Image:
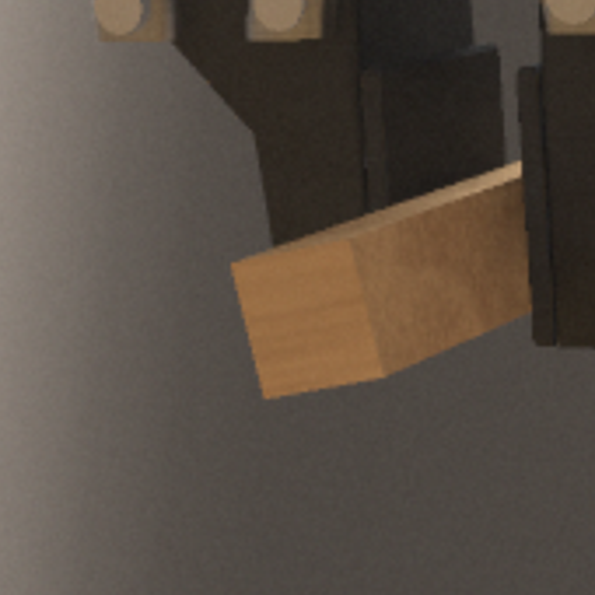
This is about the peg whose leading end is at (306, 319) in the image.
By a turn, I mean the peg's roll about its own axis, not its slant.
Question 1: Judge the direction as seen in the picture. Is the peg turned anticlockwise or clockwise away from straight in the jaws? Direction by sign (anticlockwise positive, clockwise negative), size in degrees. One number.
+11
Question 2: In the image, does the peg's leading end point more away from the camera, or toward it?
toward
